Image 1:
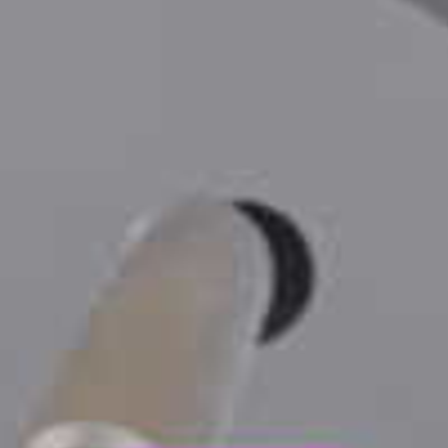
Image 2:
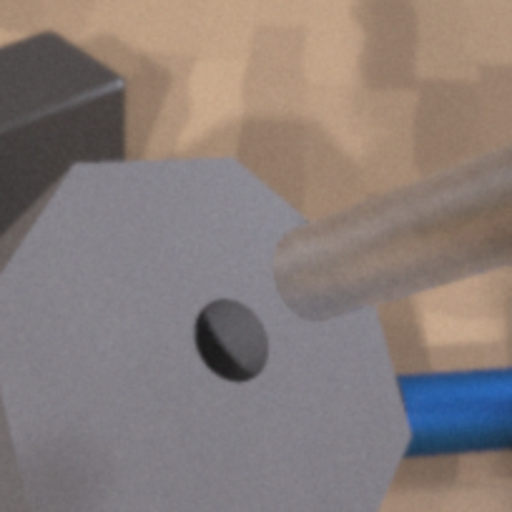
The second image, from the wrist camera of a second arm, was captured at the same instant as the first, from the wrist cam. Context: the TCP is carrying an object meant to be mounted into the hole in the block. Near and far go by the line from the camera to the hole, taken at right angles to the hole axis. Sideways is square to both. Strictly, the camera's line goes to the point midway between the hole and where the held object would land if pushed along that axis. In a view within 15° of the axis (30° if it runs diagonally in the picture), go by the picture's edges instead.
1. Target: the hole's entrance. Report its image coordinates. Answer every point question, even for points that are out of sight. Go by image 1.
(245, 273)
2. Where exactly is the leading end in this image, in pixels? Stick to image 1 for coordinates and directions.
(197, 269)
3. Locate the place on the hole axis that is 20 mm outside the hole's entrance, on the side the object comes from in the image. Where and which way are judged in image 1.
(220, 306)
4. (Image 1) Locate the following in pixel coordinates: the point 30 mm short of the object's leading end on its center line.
(139, 409)
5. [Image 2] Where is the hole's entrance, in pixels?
(231, 340)
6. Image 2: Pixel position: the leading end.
(304, 276)
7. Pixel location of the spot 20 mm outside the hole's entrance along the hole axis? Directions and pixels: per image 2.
(331, 281)
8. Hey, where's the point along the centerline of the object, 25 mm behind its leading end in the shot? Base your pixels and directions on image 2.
(484, 214)
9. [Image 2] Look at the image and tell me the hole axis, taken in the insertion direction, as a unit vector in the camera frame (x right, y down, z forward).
[-0.46, 0.25, 0.85]
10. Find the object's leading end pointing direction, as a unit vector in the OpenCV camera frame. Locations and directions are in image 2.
[-0.54, 0.12, 0.83]
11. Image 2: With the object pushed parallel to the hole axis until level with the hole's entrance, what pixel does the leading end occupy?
(212, 333)
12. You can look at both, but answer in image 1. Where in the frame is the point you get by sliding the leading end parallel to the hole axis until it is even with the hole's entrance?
(223, 240)
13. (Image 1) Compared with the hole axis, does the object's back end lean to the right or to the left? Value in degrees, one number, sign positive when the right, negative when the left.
-1
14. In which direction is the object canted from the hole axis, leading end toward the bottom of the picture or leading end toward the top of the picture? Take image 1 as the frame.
Up
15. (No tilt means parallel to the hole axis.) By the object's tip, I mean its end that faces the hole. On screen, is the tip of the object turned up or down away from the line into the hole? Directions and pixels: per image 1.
up
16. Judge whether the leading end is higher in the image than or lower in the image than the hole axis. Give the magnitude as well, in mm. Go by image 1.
Higher, 2.2 mm
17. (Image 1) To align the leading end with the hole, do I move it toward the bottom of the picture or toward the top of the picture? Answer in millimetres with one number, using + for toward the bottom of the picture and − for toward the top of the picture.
2.2
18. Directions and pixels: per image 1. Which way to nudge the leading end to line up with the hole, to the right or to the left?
Right
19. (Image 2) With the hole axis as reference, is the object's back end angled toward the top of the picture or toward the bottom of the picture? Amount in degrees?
Down, 8°
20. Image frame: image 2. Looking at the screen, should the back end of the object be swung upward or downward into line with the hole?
upward
